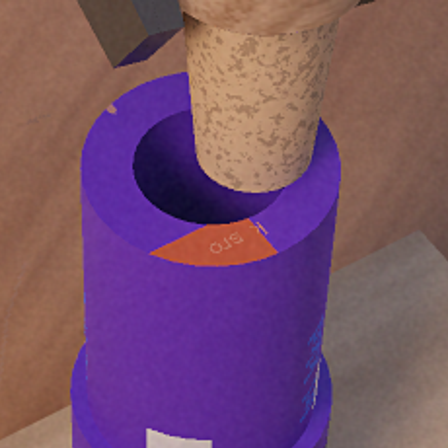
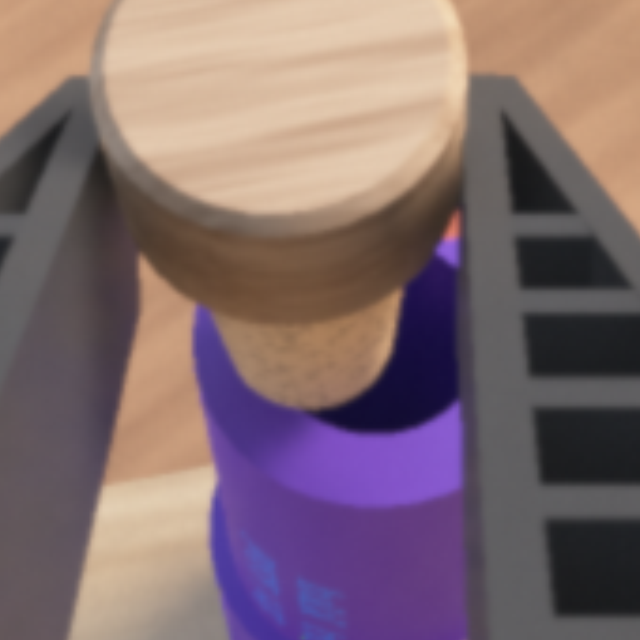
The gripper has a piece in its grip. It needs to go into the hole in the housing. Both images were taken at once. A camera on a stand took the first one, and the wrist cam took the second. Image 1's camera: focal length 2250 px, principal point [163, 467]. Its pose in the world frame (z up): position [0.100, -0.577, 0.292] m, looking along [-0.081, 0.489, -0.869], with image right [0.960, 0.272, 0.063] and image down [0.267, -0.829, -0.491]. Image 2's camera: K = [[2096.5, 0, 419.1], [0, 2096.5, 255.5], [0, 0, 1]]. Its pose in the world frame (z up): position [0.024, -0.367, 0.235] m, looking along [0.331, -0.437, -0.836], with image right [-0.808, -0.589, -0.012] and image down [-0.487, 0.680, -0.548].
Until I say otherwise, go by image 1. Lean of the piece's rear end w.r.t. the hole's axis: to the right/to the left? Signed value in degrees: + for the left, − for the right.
1
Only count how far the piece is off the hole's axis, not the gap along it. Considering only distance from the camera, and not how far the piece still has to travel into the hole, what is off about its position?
It is too far from the camera
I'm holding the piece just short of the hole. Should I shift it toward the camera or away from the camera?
I should shift it toward the camera.
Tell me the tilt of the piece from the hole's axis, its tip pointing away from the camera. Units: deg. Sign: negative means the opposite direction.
-2
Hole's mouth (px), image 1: [210, 165]
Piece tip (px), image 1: [254, 150]
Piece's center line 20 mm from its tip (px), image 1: [261, 8]
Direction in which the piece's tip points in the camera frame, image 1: [0.00, 0.60, 0.80]
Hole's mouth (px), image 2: [376, 333]
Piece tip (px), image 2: [309, 331]
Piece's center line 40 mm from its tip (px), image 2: [277, 61]
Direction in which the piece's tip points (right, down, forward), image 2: [0.00, 0.43, 0.90]
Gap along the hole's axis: 0.4 mm
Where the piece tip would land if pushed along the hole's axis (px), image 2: [310, 333]
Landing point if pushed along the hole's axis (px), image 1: [253, 153]
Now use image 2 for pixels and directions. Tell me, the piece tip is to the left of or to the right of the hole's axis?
Left
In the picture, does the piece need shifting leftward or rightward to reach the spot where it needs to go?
It needs shifting rightward.
